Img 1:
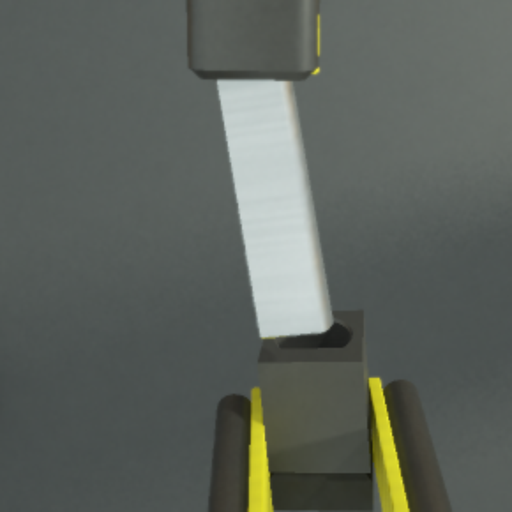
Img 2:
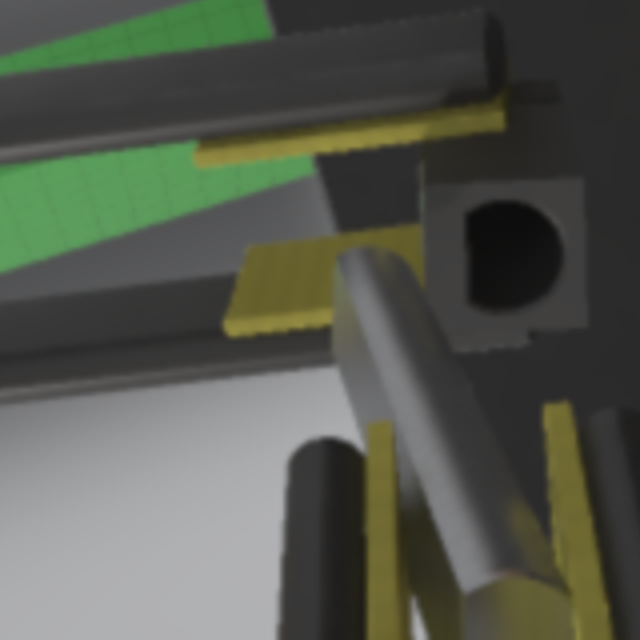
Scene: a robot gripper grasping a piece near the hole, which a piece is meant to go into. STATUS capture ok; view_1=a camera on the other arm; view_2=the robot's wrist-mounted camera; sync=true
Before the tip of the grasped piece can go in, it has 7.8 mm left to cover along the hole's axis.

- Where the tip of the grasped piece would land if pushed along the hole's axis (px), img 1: (301, 385)
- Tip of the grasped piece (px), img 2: (365, 300)
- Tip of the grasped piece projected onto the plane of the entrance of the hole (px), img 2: (364, 256)
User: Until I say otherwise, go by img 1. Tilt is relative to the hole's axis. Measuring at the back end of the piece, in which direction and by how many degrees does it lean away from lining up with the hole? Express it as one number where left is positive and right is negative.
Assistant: +5°
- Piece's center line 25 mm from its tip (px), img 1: (262, 132)
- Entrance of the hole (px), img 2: (505, 257)
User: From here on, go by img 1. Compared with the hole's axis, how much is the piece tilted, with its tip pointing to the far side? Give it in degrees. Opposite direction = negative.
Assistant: -10
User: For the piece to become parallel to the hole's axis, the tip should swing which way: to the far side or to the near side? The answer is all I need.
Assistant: Far side
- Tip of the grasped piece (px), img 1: (296, 329)
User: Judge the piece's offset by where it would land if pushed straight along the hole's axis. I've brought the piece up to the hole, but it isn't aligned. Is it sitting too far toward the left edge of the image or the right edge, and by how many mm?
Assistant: The left edge, 2.2 mm
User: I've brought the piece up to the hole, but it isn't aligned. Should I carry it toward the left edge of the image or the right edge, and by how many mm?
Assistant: The right edge, 2.2 mm
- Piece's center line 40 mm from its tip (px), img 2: (466, 554)
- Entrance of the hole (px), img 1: (313, 335)
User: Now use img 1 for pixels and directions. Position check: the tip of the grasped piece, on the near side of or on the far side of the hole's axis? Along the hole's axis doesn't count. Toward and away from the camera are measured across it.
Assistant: Near side
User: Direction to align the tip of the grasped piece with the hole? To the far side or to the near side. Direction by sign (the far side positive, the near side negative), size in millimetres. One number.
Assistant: 12.2
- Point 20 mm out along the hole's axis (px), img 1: (302, 201)
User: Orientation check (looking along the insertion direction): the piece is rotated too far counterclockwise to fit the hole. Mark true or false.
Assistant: False
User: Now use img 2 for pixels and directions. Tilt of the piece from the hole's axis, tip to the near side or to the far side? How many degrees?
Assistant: Far side, 6°
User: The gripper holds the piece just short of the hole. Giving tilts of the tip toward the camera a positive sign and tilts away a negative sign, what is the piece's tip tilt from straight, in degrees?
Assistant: -6°
